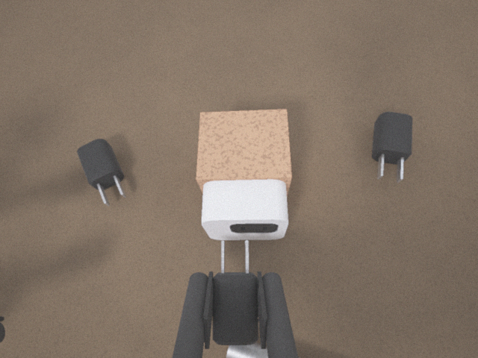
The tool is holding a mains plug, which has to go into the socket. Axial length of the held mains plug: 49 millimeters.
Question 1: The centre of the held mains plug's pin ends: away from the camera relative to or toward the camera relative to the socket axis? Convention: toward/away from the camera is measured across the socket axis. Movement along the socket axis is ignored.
toward
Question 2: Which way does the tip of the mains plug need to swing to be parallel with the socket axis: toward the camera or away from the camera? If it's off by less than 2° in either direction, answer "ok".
away
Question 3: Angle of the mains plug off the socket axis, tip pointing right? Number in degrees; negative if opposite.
-0.4
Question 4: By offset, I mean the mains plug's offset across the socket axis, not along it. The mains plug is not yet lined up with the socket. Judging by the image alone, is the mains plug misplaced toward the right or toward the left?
Toward the left
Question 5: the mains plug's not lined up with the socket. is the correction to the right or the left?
to the right
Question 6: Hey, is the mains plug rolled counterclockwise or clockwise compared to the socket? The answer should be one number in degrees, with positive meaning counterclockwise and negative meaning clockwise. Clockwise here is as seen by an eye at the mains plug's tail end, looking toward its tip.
-4.2
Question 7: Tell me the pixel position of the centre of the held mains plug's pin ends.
[234, 240]
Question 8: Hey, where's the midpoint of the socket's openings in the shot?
[254, 228]
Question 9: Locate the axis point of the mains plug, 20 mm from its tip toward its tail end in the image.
[235, 279]
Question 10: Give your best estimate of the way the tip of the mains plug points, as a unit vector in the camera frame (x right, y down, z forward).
[-0.01, -0.98, 0.20]
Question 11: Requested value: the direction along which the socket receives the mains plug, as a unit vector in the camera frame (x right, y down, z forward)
[0.01, -0.92, 0.39]
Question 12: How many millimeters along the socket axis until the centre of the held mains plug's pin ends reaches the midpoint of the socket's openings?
9.7 mm
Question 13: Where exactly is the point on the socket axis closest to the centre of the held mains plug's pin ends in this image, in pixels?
[254, 245]
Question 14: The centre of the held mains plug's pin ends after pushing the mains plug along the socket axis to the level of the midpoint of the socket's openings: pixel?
[235, 223]
